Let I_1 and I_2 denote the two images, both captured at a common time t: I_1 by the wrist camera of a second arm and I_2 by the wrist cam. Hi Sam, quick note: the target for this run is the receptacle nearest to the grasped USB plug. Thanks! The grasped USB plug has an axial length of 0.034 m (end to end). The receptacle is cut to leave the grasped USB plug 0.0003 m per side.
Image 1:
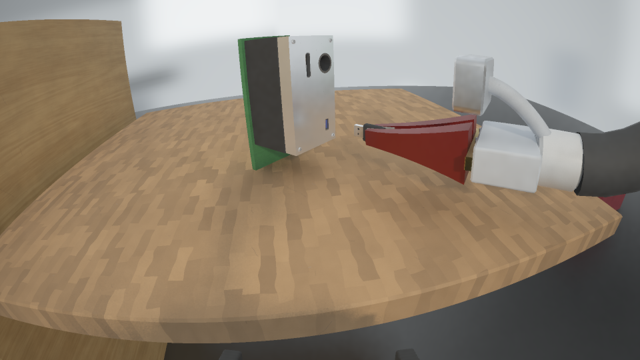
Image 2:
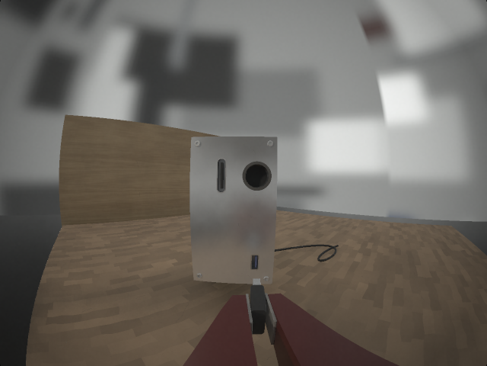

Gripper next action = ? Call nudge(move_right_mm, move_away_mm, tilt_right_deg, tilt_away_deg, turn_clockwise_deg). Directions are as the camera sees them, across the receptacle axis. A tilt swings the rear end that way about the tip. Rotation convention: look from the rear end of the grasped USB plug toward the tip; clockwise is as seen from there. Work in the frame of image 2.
nudge(0.0, 0.1, 0, 0, 0)
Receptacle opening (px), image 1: (327, 124)
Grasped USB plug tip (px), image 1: (355, 129)
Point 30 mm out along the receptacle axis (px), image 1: (349, 128)
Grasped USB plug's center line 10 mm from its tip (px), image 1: (363, 131)
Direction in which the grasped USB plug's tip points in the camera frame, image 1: [-0.77, -0.27, 0.58]
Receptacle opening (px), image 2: (254, 262)
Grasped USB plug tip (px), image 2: (256, 286)
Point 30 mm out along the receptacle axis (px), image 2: (255, 280)
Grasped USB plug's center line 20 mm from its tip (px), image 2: (257, 305)
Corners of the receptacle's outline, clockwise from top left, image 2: (251, 255), (258, 255), (257, 269), (251, 269)
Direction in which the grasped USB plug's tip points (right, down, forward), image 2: [0.04, -0.02, 1.00]
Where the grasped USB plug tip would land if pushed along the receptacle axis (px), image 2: (254, 262)
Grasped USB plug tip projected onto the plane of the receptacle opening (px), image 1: (327, 124)
